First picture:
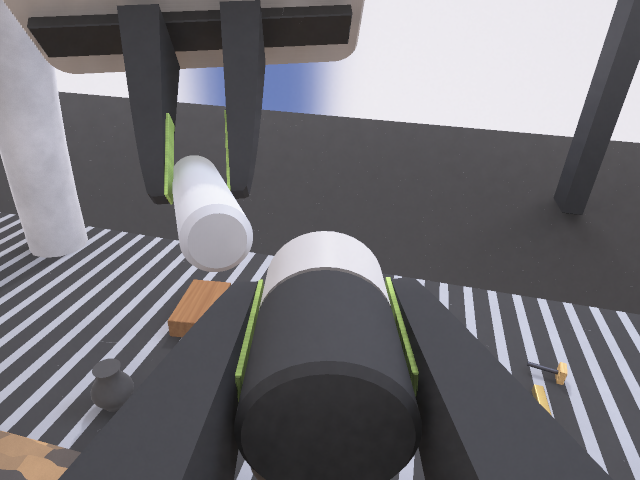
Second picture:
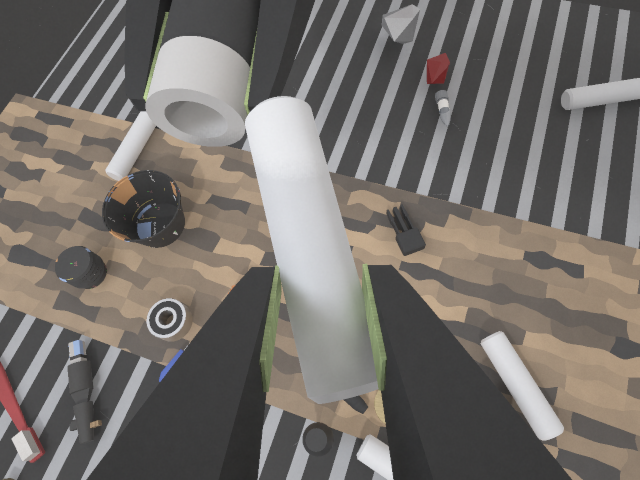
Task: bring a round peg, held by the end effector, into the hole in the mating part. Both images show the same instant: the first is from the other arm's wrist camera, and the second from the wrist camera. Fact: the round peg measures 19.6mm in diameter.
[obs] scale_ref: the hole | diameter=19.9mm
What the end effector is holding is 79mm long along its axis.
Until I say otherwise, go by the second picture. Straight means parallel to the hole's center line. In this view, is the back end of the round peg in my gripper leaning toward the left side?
No
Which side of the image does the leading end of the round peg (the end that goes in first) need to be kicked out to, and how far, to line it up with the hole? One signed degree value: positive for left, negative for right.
-19°
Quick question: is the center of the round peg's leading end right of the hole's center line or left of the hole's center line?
Right
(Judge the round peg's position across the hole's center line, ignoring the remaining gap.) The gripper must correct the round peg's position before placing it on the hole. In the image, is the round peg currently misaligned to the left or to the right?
To the right
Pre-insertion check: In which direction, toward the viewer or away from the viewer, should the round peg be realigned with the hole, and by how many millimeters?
Away from the viewer, 20 mm
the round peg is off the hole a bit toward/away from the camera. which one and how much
toward, 20 mm
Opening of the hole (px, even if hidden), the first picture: (324, 284)
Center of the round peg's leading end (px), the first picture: (218, 241)
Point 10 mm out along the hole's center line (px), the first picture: (323, 266)
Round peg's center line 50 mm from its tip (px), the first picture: (201, 194)
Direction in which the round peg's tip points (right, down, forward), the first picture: [0.32, 0.35, -0.88]
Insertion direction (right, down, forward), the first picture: [-0.01, 0.43, -0.90]
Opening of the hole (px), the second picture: (196, 120)
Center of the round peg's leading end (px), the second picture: (277, 113)
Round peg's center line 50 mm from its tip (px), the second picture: (319, 278)
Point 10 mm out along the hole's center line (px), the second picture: (190, 147)
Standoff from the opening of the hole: 4 mm
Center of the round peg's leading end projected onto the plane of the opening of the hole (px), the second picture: (278, 102)
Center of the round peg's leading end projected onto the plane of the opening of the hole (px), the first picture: (215, 247)
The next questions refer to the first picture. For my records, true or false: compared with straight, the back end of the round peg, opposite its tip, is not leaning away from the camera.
False
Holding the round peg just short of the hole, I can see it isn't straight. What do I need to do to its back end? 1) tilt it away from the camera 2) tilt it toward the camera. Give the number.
2
